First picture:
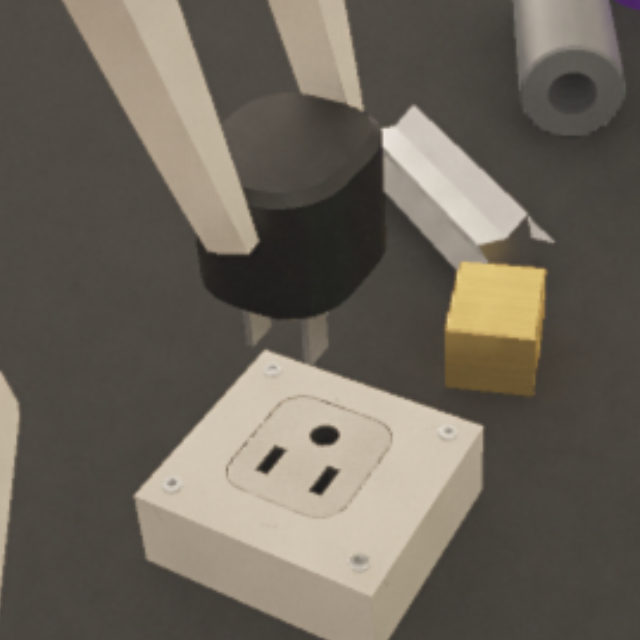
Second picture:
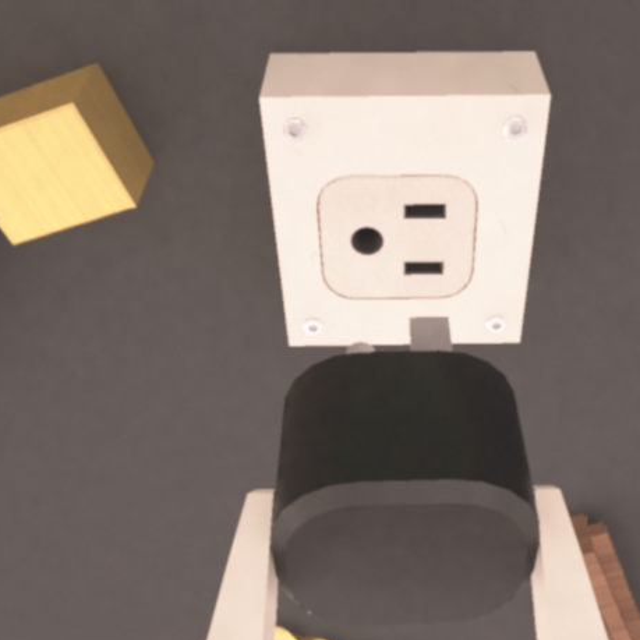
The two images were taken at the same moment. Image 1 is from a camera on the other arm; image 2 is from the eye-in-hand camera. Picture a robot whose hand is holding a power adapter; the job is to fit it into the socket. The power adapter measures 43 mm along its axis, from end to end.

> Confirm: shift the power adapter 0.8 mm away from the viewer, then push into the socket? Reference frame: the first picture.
No. That move goes the wrong way. Move the power adapter 0.8 mm toward the viewer. Then slide it straight in.
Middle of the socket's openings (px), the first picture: (310, 453)
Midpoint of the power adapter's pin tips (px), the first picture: (301, 330)
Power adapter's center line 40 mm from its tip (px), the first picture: (286, 156)
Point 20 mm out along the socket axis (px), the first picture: (304, 381)
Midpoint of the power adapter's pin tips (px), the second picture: (396, 350)
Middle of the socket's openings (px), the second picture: (397, 240)
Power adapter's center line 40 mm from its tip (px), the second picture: (405, 547)
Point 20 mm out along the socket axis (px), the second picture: (399, 303)
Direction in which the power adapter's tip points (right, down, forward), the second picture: [-0.03, -0.69, 0.72]
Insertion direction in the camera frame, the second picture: [-0.02, -0.69, 0.73]
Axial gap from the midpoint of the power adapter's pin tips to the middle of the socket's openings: 32.5 mm
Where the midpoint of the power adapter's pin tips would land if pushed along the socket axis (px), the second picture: (393, 242)
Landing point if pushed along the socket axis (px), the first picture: (311, 450)
